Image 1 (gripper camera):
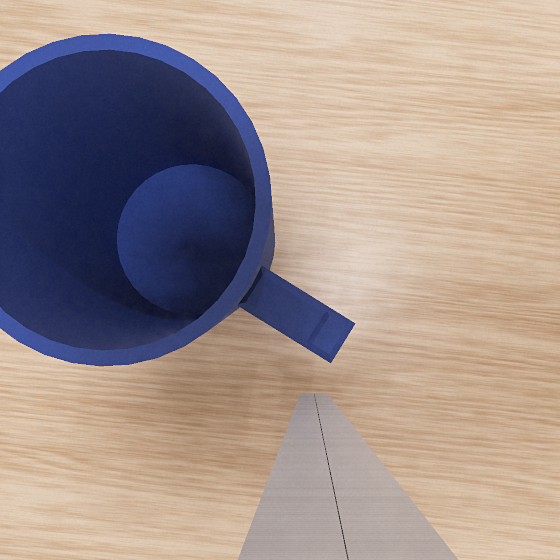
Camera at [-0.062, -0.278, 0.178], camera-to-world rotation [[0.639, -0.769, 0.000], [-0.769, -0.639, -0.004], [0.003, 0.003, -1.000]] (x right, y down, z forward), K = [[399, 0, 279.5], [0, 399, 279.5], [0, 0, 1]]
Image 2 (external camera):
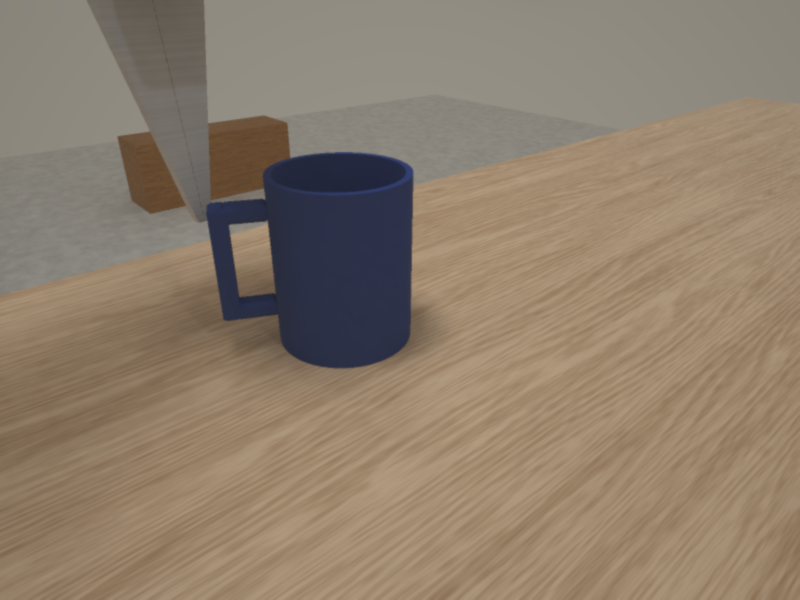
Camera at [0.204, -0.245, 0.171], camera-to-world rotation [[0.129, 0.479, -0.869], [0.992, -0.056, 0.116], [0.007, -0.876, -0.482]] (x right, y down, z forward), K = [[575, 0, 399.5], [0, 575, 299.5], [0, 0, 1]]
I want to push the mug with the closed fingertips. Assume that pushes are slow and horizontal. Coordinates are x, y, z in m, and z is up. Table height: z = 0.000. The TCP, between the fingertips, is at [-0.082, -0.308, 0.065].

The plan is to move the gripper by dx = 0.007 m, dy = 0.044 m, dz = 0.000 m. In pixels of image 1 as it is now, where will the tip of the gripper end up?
[212, 282]

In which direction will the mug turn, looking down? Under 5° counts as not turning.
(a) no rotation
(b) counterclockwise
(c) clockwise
a

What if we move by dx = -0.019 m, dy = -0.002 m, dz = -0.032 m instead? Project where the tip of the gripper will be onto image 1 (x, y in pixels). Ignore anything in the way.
[276, 414]

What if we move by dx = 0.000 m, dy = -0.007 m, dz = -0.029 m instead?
[322, 388]
